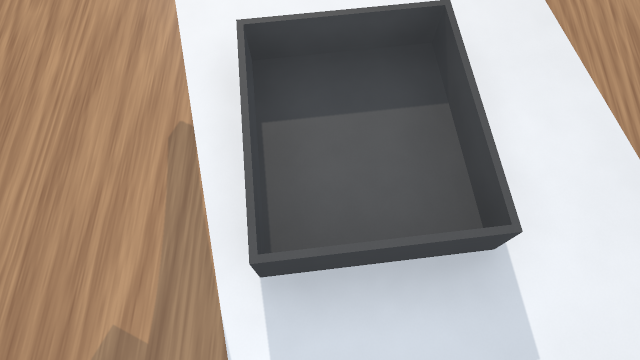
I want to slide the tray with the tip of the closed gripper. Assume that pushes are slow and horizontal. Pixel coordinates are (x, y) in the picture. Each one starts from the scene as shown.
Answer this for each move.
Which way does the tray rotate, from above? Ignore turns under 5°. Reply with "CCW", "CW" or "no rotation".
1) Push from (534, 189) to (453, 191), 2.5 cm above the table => CW
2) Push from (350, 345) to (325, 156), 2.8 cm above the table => CW
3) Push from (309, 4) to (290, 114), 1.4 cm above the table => CCW
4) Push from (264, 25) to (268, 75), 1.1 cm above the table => CCW
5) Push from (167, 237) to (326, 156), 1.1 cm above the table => no rotation
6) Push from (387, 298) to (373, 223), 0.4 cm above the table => no rotation
